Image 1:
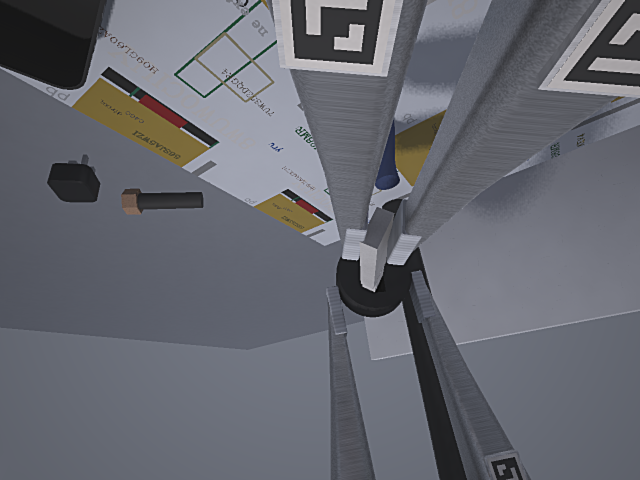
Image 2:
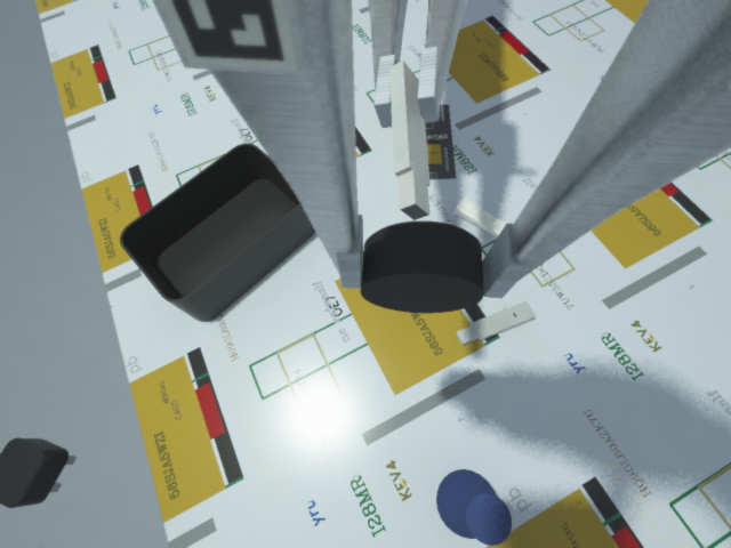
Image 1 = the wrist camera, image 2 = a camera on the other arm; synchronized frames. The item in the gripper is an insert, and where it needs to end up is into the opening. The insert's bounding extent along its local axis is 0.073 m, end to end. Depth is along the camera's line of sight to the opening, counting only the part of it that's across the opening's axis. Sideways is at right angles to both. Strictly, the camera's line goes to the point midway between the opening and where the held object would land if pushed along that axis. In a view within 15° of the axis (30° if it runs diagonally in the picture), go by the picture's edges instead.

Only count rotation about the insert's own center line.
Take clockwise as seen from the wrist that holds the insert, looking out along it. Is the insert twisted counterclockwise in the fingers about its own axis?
No
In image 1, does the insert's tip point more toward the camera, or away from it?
Away
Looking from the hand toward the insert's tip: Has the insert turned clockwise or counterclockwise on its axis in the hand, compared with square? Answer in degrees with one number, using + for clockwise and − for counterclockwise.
20
